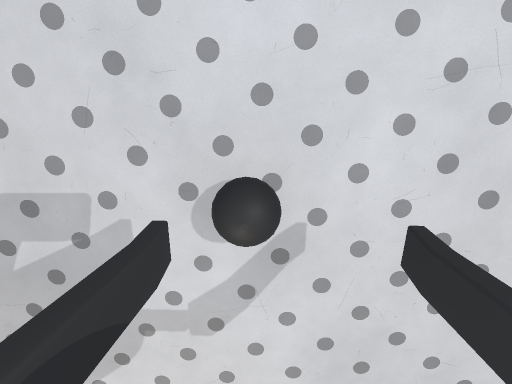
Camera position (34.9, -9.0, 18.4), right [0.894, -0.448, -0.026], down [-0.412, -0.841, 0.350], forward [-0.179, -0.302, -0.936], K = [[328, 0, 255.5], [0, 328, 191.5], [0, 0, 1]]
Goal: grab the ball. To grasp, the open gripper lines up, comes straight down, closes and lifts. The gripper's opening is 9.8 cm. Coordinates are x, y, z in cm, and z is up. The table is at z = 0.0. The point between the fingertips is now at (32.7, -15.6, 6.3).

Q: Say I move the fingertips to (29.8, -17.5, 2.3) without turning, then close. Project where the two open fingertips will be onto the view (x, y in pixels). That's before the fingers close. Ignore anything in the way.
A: (164, 253) and (337, 257)

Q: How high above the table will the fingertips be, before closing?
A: 2.3 cm

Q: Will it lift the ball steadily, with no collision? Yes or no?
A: No
